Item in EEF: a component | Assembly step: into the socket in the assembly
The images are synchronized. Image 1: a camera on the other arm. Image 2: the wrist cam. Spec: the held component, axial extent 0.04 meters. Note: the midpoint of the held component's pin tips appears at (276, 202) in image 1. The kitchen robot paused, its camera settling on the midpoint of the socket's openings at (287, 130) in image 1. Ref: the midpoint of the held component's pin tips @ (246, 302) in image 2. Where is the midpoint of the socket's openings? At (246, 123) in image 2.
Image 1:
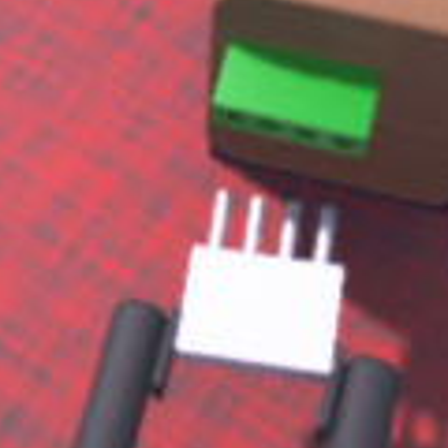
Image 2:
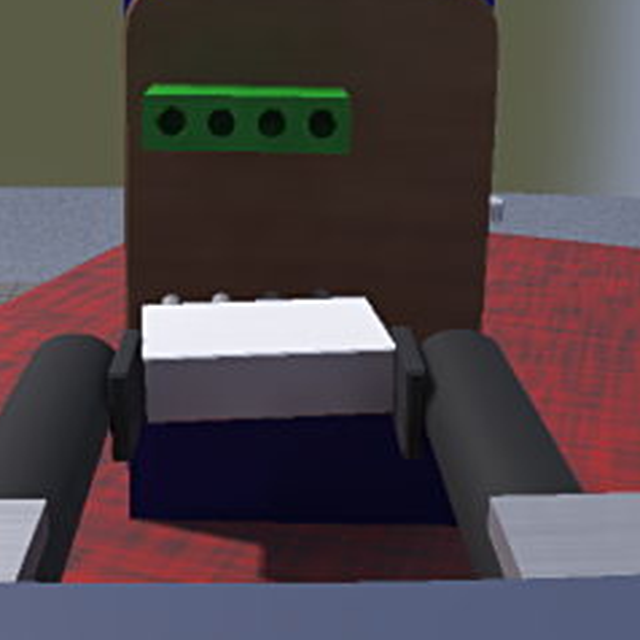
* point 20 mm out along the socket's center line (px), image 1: (265, 214)
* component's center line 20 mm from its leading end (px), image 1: (264, 282)
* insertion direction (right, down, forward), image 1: [0.28, -0.88, 0.38]
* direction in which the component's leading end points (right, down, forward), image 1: [0.18, -0.90, 0.39]
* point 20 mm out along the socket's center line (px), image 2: (244, 141)
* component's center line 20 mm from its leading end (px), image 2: (257, 339)
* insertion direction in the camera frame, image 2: [0.04, -0.32, 0.95]
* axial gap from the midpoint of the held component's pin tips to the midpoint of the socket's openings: 3.7 mm
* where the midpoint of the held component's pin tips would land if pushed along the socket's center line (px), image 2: (246, 296)
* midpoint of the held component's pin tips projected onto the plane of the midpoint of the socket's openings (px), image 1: (280, 188)
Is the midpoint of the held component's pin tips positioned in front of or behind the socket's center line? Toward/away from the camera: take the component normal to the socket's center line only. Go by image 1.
behind
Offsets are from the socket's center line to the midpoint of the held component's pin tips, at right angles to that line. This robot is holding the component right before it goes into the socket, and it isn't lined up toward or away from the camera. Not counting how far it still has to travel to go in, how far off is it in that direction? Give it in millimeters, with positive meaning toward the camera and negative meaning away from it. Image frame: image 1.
-28.3 mm
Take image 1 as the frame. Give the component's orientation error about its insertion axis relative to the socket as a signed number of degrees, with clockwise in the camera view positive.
-1.8°
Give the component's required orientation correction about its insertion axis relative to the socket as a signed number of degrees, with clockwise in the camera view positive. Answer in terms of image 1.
1.8°
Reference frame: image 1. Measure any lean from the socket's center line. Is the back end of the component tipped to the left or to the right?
right
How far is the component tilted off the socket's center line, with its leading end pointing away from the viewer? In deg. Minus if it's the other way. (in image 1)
0.3
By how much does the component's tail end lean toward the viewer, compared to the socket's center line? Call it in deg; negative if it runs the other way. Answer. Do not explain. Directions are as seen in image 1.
0.3
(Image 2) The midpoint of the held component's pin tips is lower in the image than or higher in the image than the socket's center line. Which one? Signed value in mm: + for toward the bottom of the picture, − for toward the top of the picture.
28.3
